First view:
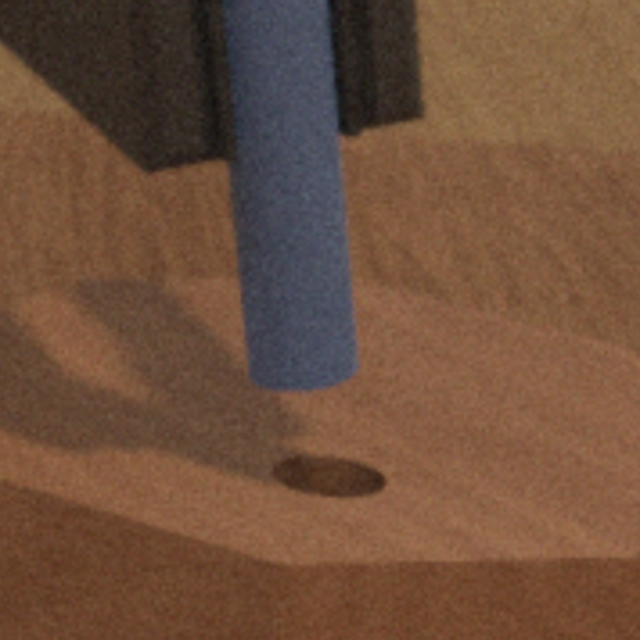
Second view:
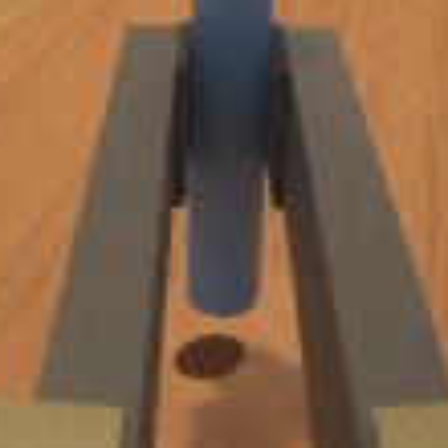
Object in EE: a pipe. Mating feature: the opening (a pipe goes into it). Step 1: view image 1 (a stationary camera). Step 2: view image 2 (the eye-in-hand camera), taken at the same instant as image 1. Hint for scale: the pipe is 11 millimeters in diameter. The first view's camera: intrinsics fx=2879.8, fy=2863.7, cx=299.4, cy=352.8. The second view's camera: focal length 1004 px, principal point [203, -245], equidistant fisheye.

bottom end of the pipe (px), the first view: [303, 369]
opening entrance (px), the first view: [328, 476]
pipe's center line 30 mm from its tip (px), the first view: [276, 82]
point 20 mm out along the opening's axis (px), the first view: [349, 289]
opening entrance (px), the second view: [210, 356]
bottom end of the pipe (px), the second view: [222, 296]
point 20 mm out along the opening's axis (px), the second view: [186, 256]
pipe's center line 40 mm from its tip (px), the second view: [230, 58]
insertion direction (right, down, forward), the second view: [0.18, 0.98, 0.07]
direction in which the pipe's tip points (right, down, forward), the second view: [-0.02, 1.00, 0.08]
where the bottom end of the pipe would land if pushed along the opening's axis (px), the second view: [235, 353]
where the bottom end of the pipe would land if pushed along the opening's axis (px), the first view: [292, 477]

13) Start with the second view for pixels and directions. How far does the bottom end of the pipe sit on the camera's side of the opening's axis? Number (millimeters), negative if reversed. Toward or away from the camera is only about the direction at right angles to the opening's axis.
1

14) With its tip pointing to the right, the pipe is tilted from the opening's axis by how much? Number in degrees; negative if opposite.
-11.3

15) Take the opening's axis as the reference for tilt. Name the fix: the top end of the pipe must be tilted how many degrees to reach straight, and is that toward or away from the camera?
1.7 degrees away from the camera

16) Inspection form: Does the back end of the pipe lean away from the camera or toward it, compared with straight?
The back end leans 1.7° toward the camera.

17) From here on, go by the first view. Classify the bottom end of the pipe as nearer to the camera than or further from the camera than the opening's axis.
nearer
